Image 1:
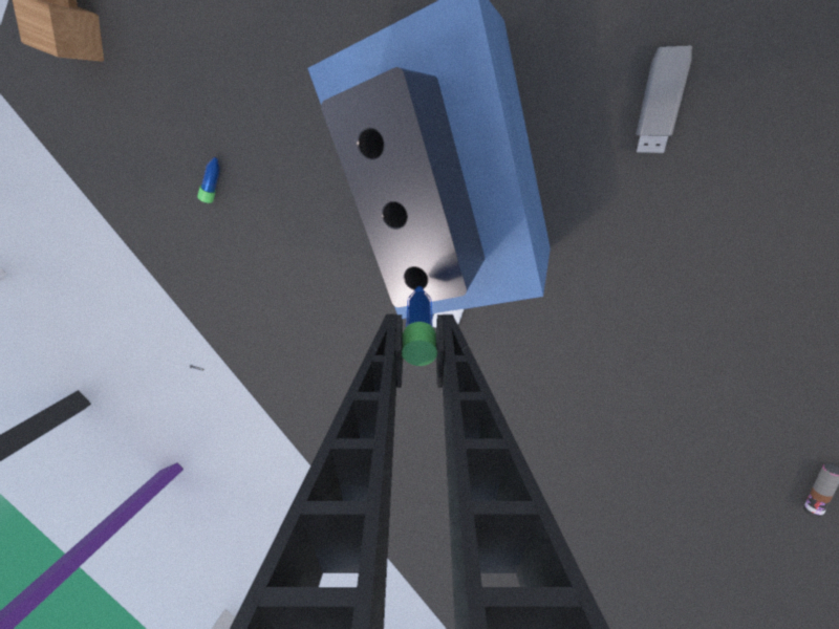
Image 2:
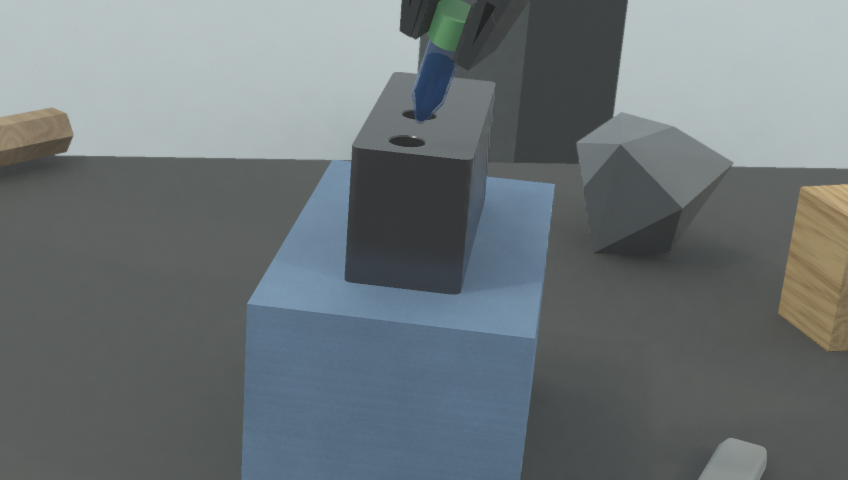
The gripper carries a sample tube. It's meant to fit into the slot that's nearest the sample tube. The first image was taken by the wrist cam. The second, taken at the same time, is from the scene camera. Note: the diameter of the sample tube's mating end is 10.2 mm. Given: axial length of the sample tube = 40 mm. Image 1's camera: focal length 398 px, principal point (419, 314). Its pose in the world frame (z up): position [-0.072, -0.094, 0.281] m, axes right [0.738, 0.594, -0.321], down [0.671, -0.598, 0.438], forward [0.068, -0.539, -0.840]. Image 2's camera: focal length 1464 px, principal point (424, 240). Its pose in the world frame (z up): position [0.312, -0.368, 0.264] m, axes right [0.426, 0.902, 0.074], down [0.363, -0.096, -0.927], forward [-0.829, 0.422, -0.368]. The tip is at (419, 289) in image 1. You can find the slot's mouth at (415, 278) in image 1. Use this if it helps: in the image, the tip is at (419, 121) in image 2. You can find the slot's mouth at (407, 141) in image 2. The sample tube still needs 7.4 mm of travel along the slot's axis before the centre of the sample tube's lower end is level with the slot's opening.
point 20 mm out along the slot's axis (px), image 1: (399, 296)
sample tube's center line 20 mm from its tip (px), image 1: (419, 317)
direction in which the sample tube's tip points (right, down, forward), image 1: [0.00, -0.61, 0.79]
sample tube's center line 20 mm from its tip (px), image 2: (438, 67)
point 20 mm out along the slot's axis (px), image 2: (411, 77)
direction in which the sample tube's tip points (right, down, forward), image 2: [-0.28, 0.74, 0.61]
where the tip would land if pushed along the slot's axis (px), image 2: (417, 144)
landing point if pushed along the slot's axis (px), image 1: (424, 282)
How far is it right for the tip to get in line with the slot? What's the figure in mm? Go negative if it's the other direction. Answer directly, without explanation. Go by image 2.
-3.3
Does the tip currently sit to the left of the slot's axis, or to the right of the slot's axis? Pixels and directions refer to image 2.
right
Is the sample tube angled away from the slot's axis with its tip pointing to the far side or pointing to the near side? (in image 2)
far side
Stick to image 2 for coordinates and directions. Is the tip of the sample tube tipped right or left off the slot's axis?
left
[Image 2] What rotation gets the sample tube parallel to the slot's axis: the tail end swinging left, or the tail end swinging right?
left
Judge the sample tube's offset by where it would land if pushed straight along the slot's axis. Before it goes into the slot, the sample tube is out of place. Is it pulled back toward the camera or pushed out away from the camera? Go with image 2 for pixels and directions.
Pulled back
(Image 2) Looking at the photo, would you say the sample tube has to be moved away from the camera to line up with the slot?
Yes
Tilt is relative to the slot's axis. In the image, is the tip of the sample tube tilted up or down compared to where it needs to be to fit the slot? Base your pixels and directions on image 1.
up
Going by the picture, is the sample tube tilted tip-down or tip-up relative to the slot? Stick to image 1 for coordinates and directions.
tip-up
